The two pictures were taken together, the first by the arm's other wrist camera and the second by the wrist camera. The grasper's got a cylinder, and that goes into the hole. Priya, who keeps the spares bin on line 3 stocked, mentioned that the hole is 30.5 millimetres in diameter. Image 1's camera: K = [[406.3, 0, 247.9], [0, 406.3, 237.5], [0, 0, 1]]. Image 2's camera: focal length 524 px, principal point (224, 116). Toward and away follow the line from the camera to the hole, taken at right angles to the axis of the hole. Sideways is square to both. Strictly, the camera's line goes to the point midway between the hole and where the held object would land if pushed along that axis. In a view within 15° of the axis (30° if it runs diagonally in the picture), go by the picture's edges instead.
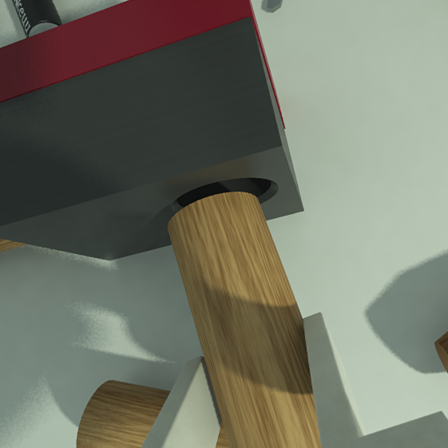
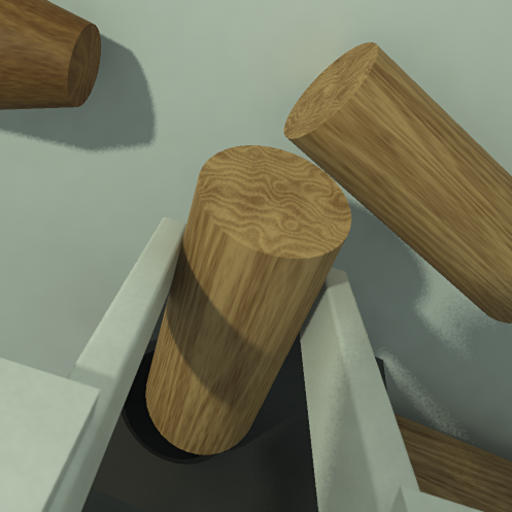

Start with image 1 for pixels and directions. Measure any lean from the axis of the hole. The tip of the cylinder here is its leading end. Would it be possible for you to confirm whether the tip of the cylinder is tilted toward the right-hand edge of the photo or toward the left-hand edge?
It is tilted toward the left-hand edge.

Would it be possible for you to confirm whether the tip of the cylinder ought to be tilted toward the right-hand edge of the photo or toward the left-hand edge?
It ought to be tilted toward the right-hand edge.

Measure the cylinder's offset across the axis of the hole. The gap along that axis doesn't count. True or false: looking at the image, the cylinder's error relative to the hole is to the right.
False

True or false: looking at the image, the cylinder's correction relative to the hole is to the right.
True

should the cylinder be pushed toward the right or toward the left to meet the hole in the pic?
toward the right

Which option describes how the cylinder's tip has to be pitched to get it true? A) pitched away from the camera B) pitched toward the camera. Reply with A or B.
B

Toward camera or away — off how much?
0.9 mm away from the camera.

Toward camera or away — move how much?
0.9 mm toward the camera.

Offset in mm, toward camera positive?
-0.9 mm
